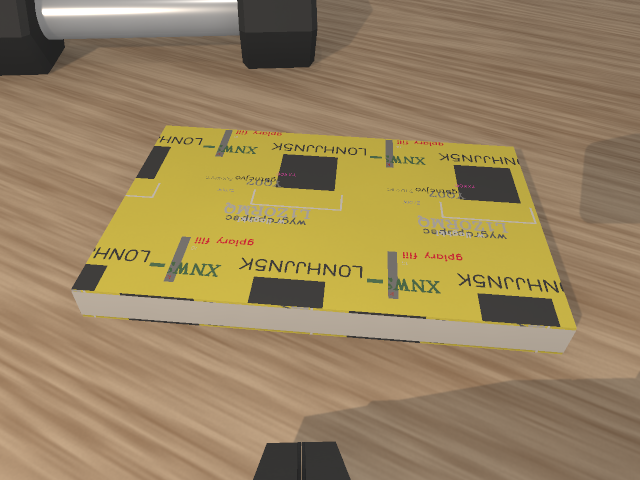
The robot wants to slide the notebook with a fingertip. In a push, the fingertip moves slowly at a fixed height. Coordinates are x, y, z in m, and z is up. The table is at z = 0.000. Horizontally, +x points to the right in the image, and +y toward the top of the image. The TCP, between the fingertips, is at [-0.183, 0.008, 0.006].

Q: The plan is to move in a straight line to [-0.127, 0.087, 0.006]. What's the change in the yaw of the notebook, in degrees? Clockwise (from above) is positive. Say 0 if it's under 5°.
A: -28

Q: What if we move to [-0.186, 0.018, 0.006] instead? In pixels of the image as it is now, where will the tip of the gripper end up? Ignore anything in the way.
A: [291, 419]
